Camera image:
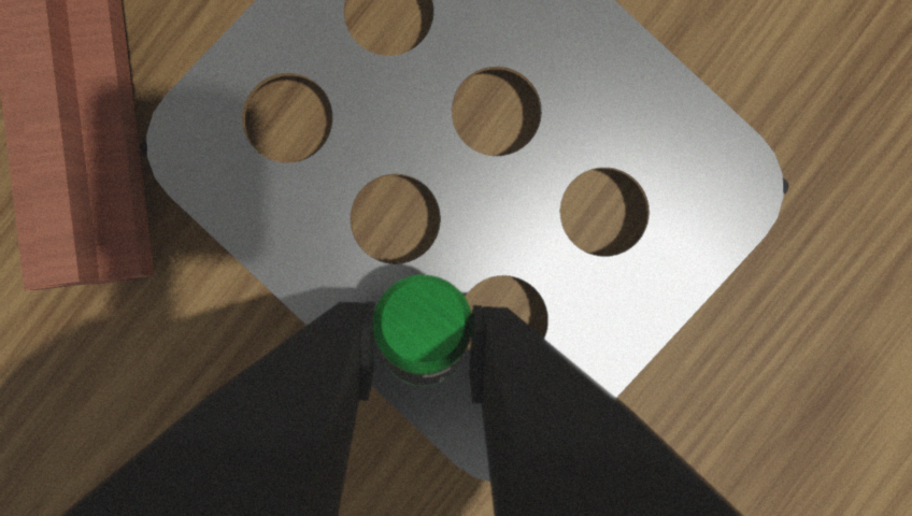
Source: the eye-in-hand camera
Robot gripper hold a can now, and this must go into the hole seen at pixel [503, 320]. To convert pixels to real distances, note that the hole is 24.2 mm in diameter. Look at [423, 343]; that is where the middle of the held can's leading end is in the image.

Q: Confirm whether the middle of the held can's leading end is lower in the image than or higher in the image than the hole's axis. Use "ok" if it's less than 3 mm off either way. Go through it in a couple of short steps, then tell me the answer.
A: Leading end at [423, 343], hole at [503, 320]
Gap along the axis ≈ 4.1 mm
Pushed straight in, it lands at [423, 342]
Its miss has a component of 22.0 px toward the bottom of the picture
Scale that way ≈ 3.78 px/mm
Offset = 22.0 / 3.78 = 5.8 mm
So: lower
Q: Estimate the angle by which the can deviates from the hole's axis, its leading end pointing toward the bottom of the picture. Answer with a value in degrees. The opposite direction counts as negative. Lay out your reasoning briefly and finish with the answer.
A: Leading end at [423, 343]
30 mm back along its center line: [423, 321]
If it were straight, that would be at [418, 356]
The difference has a component of 34.5 px toward the top of the picture
At about 4.55 px/mm, that's 34.5 / 4.55 = 7.6 mm
Its rear end leans asin(7.6 / 30) = 15° that way, so its leading end points toward the bottom of the picture
So: 15
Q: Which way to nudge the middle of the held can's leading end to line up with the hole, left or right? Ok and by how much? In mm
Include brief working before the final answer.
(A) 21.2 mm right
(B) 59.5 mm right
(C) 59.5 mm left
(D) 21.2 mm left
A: Leading end at [423, 343], hole at [503, 320]
Gap along the axis ≈ 4.1 mm
Pushed straight in, it lands at [423, 342]
Its miss has a component of 79.8 px left
Scale that way ≈ 3.77 px/mm
Offset = 79.8 / 3.77 = 21.2 mm
So: A
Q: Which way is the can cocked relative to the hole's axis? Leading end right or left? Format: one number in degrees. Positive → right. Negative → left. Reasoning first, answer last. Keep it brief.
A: Leading end at [423, 343]
30 mm back along its center line: [423, 321]
If it were straight, that would be at [418, 356]
The difference has a component of 5.0 px right
At about 4.54 px/mm, that's 5.0 / 4.54 = 1.1 mm
Its rear end leans asin(1.1 / 30) = 2° that way, so its leading end points left
So: -2
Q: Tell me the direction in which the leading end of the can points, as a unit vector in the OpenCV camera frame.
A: [-0.04, 0.27, 0.96]
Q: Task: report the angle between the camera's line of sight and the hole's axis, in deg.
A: 5 degrees
